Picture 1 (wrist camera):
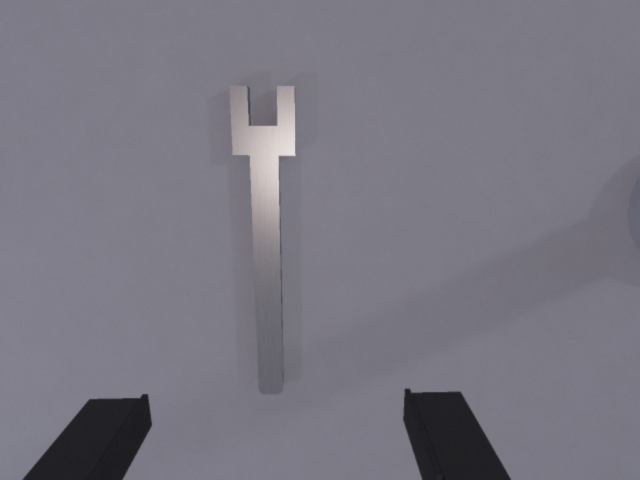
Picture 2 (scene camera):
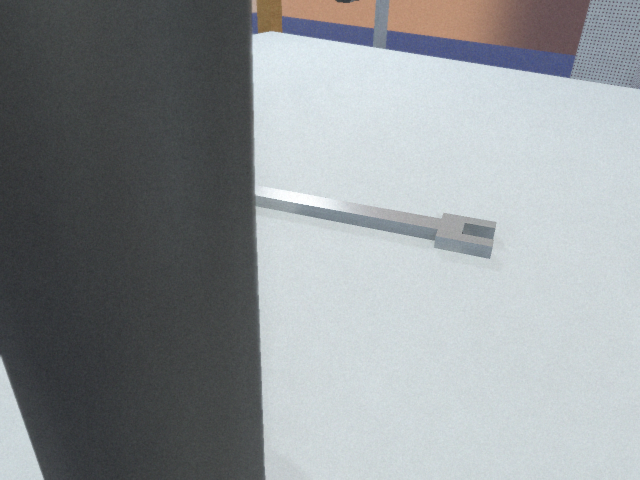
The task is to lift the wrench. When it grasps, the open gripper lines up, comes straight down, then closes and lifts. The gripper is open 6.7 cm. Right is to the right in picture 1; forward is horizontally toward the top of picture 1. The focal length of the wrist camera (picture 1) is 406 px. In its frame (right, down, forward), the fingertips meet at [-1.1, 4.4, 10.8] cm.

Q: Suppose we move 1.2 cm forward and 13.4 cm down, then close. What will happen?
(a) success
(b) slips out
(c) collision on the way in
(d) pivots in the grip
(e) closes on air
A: e

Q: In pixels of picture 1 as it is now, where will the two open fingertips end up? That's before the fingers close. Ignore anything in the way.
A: [238, 237] and [354, 235]

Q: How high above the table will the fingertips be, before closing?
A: 2.2 cm
